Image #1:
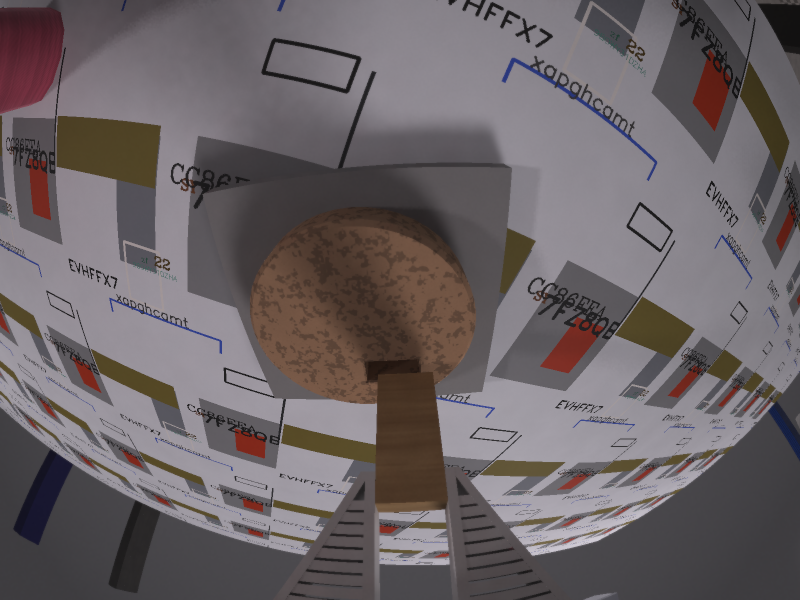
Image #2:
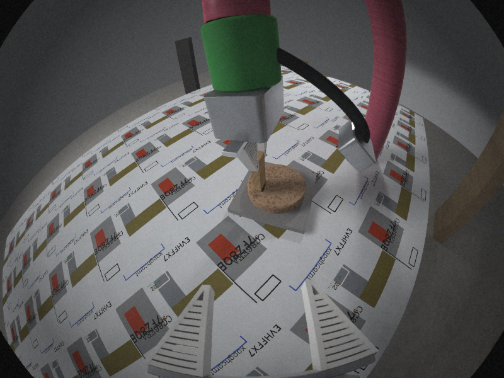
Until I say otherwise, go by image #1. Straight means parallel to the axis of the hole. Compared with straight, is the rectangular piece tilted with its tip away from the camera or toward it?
It's tilted with its tip toward the camera.

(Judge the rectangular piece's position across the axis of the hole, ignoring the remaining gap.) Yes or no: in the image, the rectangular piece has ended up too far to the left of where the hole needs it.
No
